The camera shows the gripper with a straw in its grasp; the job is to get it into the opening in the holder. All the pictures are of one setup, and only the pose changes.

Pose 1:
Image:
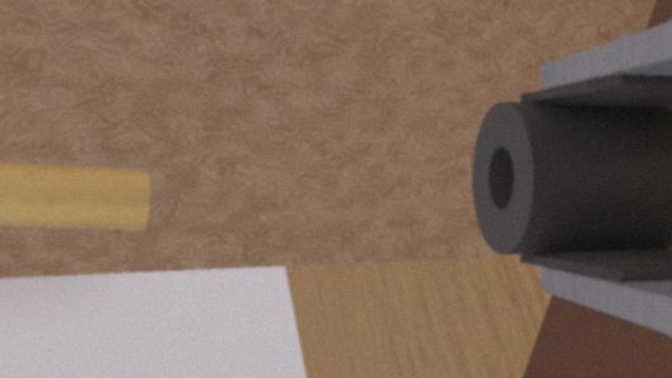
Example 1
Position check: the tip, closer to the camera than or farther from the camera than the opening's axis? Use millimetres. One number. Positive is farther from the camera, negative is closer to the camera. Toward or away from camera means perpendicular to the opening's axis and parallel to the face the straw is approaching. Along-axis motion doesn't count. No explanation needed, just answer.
+3

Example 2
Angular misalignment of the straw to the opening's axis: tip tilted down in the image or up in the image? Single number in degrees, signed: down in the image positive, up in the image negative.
+3

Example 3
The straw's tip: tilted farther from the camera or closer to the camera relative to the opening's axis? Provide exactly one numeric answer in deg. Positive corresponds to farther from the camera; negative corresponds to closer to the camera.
+1

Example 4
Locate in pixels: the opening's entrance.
[501, 178]

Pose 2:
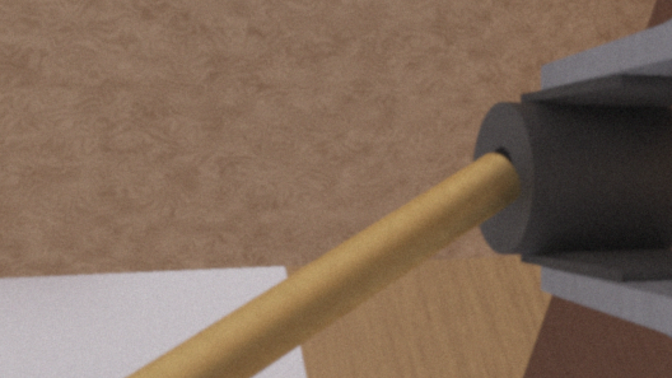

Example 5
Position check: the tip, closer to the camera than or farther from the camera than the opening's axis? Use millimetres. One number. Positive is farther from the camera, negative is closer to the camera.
-4

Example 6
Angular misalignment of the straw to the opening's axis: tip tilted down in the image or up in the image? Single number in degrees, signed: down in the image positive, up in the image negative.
-25

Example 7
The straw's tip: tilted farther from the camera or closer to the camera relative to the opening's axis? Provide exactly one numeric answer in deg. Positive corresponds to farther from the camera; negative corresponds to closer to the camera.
+20

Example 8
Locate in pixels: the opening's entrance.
[501, 178]

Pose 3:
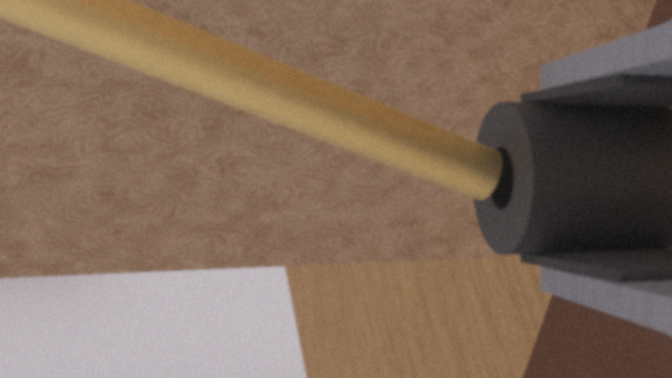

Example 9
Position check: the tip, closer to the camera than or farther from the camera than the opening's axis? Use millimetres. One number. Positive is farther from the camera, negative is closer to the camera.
+1

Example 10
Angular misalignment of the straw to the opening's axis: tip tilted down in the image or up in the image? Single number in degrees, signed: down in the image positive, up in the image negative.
+19

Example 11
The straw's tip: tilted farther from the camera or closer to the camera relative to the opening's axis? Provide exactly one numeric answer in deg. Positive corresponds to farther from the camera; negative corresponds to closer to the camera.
+5

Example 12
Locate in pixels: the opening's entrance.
[501, 178]

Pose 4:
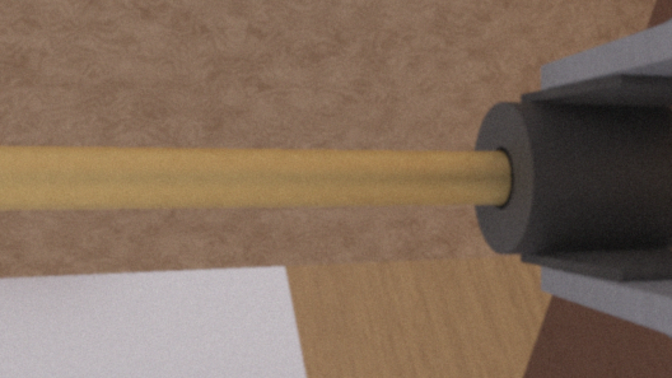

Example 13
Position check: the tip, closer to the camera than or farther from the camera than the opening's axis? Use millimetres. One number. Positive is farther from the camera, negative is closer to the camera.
0

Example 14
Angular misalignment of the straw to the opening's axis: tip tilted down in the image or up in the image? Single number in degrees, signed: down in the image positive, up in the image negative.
0

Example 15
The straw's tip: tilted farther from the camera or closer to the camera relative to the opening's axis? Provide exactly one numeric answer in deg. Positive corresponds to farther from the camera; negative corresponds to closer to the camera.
0

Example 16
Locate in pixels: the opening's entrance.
[501, 178]

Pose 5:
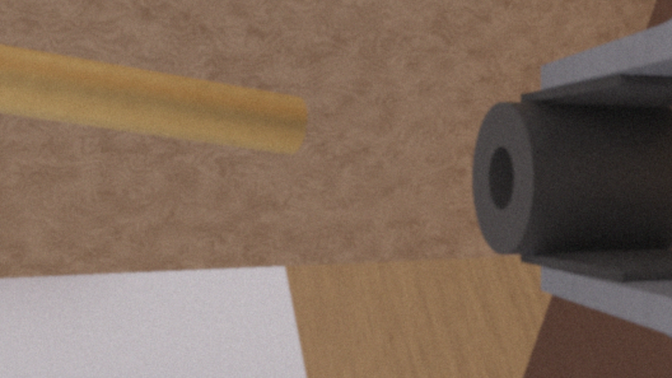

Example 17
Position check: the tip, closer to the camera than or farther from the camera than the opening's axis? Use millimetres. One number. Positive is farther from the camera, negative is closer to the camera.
-2

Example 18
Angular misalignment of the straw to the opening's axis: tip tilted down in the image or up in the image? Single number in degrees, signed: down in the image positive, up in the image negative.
+7

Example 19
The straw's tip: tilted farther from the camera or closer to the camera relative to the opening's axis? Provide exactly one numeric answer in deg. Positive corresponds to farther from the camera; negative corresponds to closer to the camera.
+9

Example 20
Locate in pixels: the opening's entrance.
[501, 178]

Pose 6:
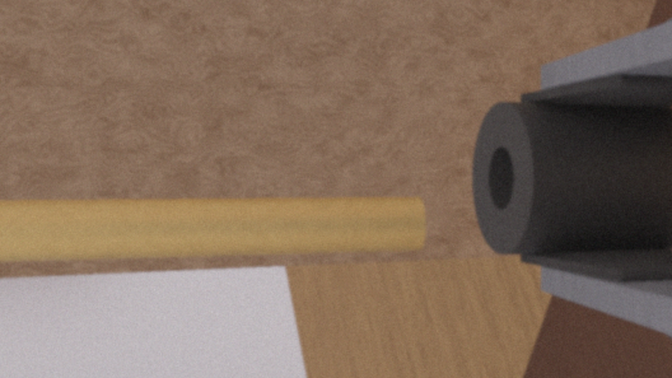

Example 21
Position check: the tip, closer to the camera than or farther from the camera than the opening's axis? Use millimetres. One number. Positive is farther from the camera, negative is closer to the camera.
+3

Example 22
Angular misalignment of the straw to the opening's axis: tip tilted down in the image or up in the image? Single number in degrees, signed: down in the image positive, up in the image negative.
0

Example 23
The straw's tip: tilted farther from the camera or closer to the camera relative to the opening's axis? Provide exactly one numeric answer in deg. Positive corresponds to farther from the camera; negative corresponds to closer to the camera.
-5

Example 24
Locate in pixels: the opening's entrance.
[501, 178]

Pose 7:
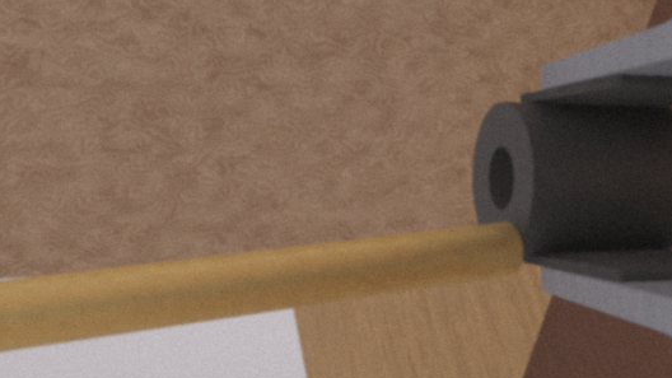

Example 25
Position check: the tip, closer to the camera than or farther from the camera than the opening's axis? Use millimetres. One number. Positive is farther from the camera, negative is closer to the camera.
-4

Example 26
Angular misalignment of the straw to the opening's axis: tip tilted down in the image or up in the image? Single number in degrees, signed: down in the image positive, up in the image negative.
-5

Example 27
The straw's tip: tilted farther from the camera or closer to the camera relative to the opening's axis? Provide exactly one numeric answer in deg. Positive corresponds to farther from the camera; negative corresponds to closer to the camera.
+10

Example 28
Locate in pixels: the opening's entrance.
[501, 178]

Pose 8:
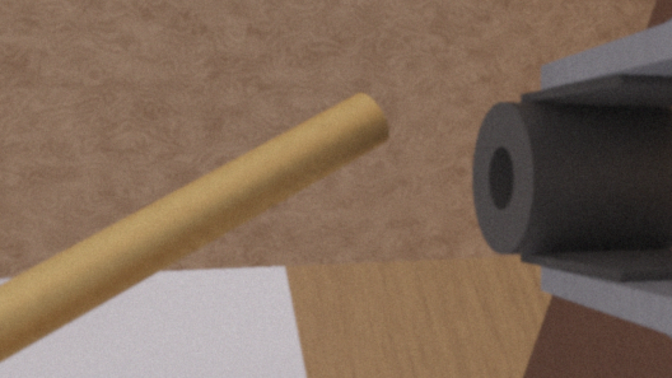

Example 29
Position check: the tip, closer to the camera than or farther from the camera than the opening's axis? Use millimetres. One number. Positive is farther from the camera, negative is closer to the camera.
0

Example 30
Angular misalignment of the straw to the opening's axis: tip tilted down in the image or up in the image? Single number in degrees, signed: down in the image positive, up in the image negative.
-28

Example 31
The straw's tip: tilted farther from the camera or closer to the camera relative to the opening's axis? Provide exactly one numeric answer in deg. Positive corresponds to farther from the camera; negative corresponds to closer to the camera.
+10

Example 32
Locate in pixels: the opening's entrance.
[501, 178]
